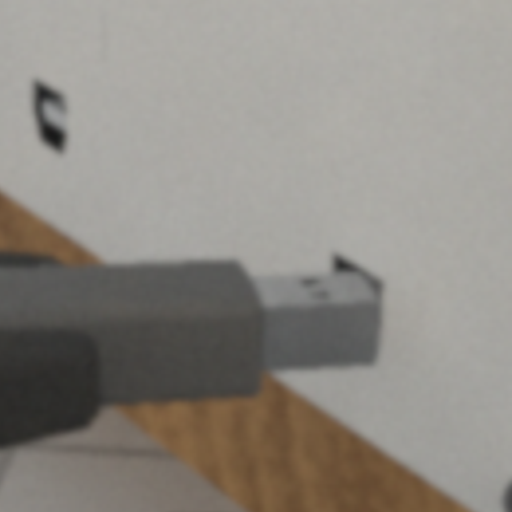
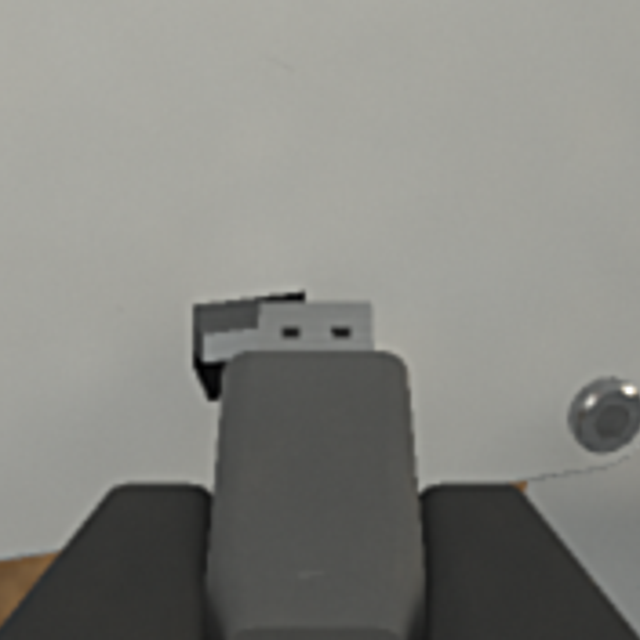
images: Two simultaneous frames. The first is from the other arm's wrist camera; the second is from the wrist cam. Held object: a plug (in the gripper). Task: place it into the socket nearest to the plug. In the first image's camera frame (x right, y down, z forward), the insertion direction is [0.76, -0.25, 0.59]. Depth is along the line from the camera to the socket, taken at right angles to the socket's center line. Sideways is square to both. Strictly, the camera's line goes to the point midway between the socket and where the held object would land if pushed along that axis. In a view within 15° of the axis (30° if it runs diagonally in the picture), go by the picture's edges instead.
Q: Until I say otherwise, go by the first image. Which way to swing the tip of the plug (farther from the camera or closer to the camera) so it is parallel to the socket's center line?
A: Farther

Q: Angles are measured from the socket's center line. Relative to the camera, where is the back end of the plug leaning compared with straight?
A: Away from the camera

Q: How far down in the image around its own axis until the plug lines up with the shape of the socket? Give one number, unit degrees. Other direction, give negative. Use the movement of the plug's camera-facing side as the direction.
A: +1.7

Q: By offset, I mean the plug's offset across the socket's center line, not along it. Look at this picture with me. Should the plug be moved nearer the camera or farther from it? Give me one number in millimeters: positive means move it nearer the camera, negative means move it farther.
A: -4.1 mm

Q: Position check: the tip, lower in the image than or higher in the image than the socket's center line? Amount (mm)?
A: 2.1 mm lower
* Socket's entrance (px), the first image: [356, 302]
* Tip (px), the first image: [370, 320]
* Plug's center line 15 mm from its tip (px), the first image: [219, 328]
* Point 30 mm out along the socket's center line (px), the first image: [87, 367]
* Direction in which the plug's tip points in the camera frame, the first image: [0.94, -0.08, 0.33]
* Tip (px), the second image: [315, 346]
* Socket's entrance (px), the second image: [248, 347]
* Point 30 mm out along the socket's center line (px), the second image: [408, 539]
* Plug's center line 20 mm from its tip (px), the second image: [315, 470]
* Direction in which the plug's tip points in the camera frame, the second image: [0.00, -0.44, 0.90]
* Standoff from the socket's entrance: 1.6 mm
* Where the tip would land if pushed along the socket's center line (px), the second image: [308, 338]
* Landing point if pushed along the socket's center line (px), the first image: [383, 317]
